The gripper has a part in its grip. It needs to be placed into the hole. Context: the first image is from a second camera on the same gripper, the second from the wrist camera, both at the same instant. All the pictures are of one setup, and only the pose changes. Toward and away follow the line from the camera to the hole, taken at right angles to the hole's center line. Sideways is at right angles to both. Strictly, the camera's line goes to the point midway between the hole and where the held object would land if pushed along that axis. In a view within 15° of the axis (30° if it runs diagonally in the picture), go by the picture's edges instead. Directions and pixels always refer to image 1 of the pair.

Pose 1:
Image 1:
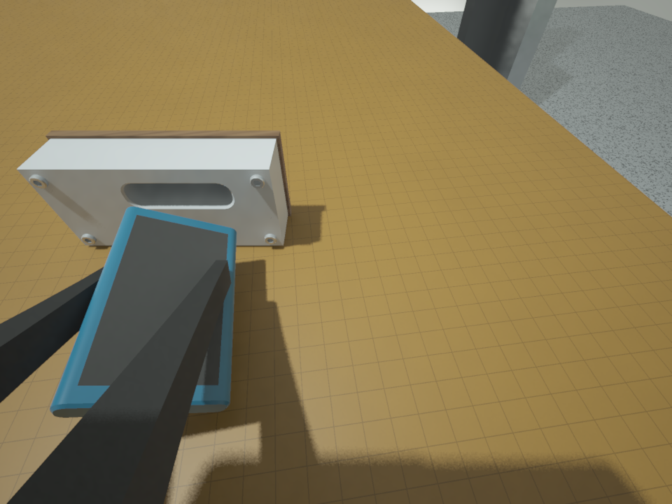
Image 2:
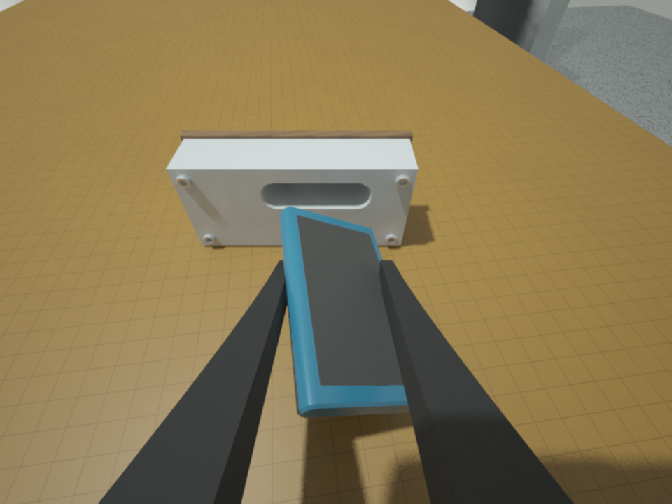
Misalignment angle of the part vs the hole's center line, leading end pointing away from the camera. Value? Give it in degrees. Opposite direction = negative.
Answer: 6
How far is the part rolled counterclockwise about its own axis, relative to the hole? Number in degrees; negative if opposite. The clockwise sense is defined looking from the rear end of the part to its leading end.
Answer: -28
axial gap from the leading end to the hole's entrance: 12.9 mm

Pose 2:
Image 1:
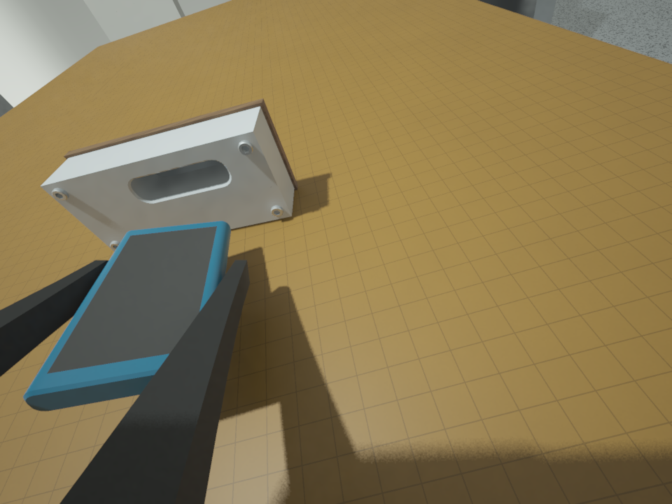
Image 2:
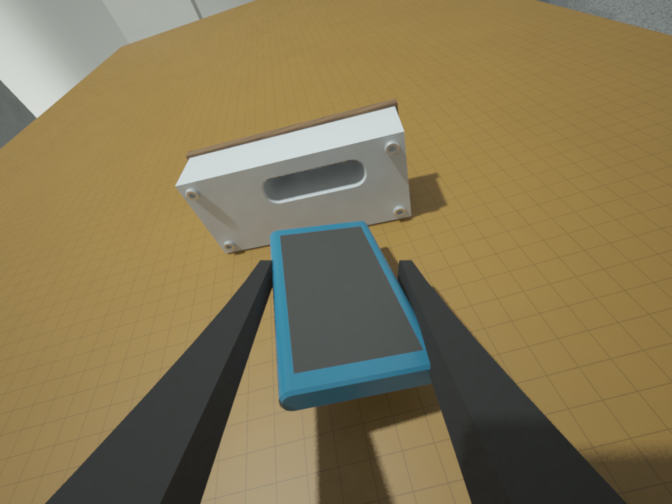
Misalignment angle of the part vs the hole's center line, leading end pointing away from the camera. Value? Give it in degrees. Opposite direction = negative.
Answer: 15
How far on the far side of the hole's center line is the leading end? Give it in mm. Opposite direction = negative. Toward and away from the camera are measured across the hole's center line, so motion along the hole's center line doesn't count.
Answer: 7.7
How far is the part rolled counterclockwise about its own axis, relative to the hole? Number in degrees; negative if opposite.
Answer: -14
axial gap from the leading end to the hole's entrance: 20.8 mm

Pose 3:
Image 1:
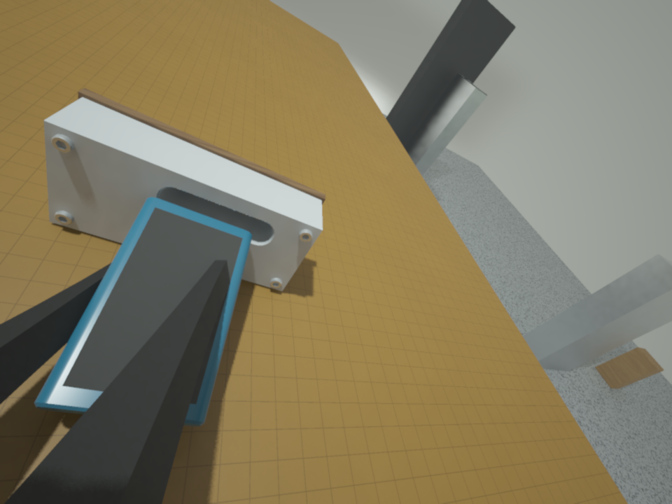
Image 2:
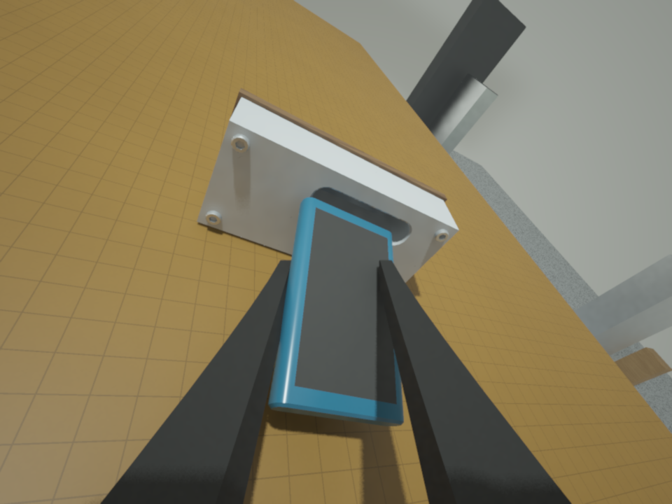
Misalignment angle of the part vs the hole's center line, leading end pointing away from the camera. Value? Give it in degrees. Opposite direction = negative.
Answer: -13
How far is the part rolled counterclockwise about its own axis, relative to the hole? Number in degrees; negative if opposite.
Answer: -1
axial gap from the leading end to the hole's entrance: 1.2 mm

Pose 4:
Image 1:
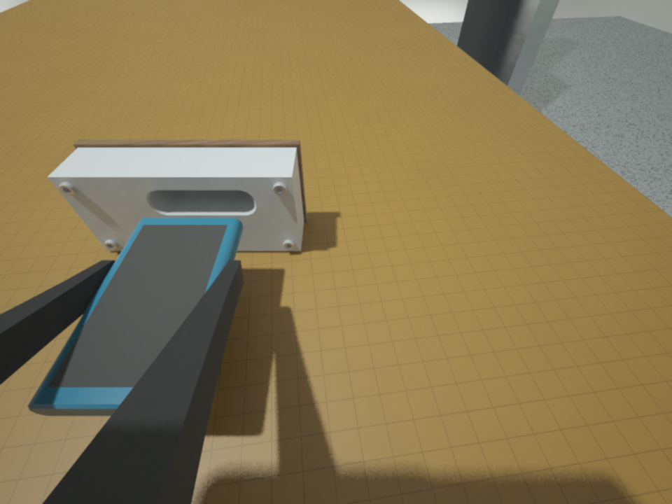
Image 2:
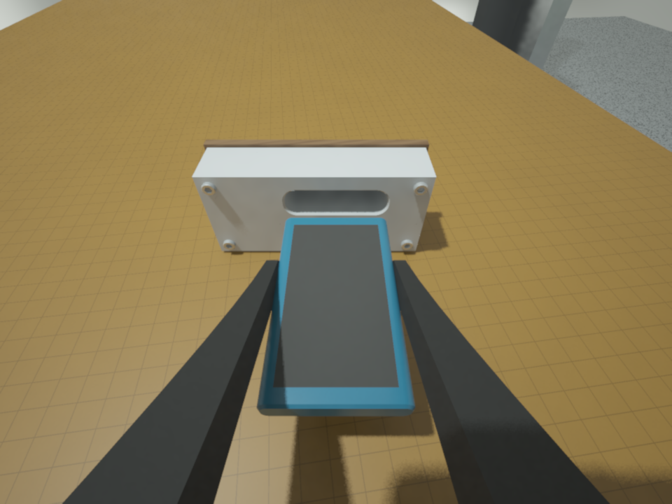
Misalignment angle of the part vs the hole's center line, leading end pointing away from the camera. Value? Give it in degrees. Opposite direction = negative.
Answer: 0
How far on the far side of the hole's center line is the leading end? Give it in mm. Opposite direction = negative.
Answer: 0.0
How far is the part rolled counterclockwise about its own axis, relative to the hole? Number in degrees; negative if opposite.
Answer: 0
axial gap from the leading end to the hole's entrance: 13.4 mm
